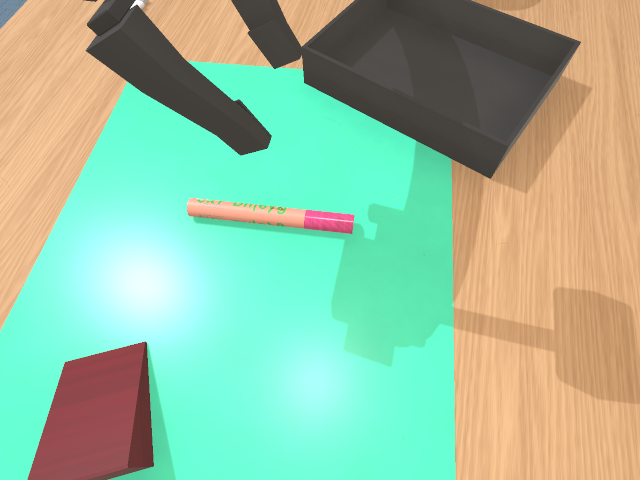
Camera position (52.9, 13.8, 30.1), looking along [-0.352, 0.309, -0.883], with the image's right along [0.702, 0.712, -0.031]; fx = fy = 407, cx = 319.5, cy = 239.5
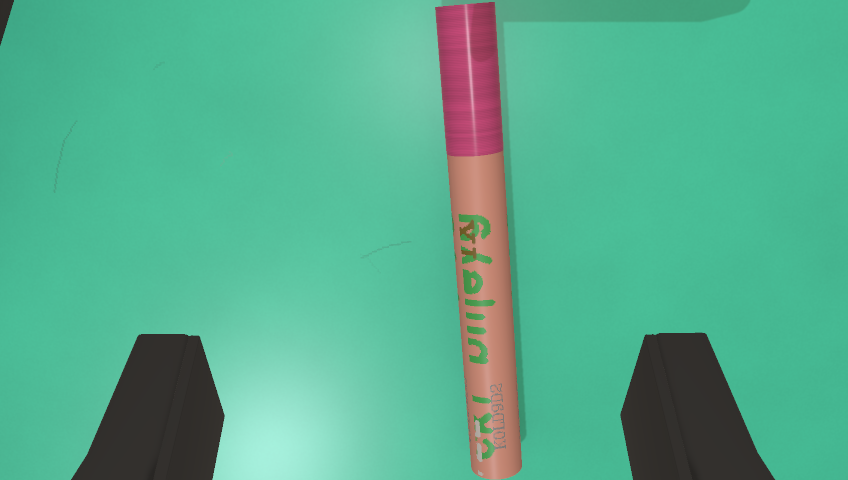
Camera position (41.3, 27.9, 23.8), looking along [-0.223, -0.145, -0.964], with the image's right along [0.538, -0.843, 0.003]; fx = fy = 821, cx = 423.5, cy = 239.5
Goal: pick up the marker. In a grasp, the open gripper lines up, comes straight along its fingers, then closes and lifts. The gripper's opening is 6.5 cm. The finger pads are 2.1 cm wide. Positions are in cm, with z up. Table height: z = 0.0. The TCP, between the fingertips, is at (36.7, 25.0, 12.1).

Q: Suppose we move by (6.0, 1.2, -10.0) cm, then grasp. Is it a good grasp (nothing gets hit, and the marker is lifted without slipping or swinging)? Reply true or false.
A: false
